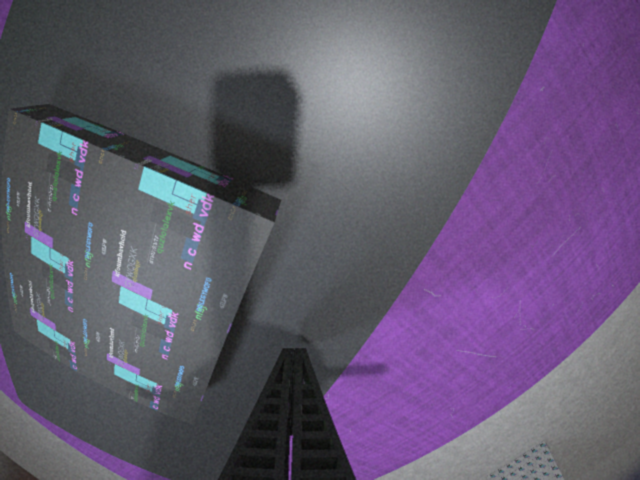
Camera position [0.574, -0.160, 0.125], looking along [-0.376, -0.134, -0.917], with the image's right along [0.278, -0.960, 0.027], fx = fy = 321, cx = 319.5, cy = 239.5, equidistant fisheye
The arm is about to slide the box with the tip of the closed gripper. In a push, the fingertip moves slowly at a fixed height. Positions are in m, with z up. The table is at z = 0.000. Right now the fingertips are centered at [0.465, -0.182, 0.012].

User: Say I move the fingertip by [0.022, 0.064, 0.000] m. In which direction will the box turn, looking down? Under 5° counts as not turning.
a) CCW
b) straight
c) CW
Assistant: a
